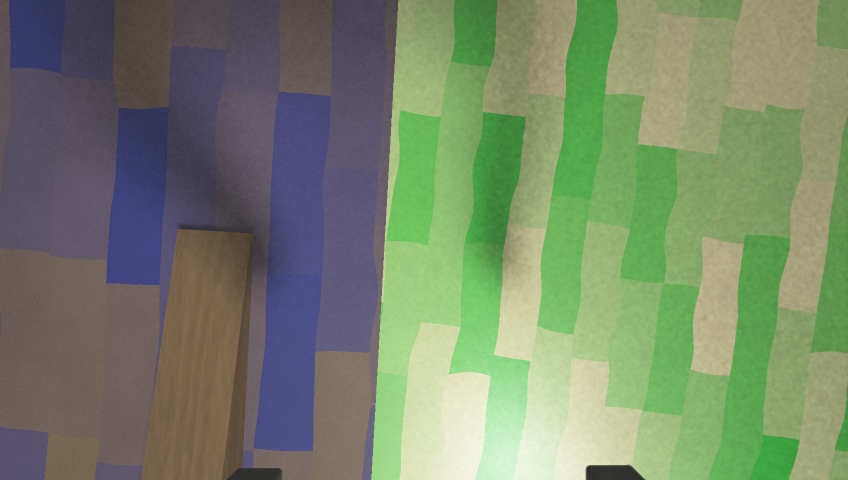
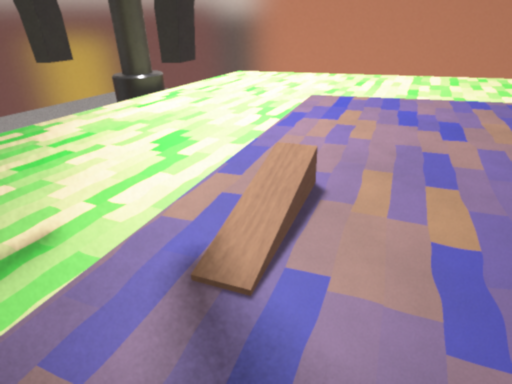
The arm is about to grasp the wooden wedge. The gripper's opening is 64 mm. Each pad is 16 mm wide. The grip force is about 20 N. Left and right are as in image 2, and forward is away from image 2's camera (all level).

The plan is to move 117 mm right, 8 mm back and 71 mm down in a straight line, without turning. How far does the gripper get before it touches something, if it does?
About 122 mm
